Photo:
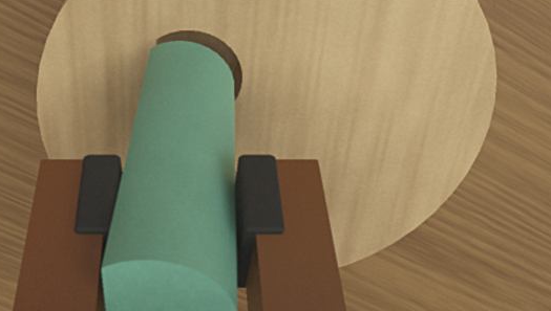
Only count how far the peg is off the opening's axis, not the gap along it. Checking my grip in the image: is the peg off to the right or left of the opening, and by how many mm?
Left, 2 mm

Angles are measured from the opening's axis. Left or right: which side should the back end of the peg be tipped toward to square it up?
Right

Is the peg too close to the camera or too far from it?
Too close

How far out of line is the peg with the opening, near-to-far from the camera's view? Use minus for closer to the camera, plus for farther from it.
-1 mm

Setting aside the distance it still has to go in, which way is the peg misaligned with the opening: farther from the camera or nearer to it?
Nearer

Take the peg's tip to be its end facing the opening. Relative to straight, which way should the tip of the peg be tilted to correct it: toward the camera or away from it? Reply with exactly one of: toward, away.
away

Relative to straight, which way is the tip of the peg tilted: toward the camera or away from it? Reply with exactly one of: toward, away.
toward

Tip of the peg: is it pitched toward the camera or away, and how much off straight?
Toward, 3°
